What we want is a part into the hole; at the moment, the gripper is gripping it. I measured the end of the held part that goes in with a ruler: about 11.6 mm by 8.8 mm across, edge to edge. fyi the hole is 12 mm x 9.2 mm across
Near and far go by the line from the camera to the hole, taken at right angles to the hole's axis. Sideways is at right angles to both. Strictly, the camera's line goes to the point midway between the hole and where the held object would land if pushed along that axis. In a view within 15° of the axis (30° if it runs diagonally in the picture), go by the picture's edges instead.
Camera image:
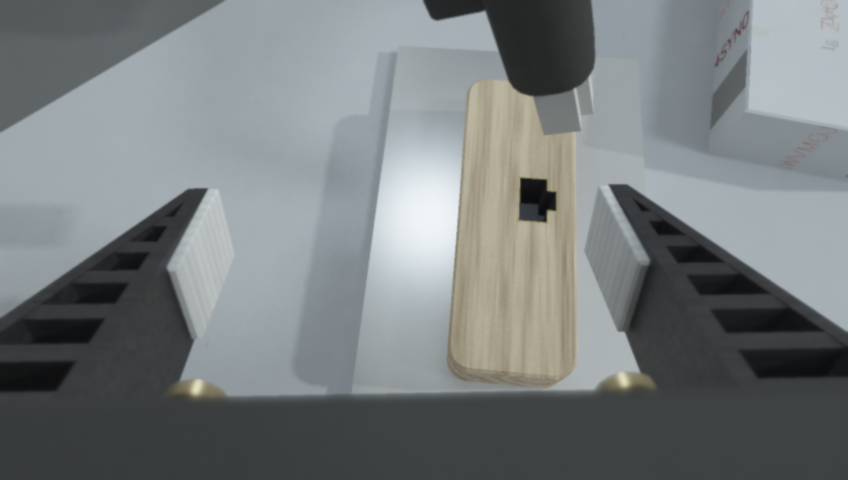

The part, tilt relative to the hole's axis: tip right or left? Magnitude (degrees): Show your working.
Tip at (562, 107)
20 mm back along its center line: (546, 32)
If it were straight, that would be at (589, 29)
The difference has a component of 39.9 px left
At about 6.59 px/mm, that's 39.9 / 6.59 = 6.1 mm
Its rear end leans asin(6.1 / 20) = 18° that way, so its tip points right
=> Right, 18 degrees
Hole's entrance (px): (533, 199)
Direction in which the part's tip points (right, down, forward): [0.34, 0.37, 0.86]
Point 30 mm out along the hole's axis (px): (556, 134)
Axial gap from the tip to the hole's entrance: 39.6 mm
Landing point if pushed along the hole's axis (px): (529, 200)
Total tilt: 18 degrees
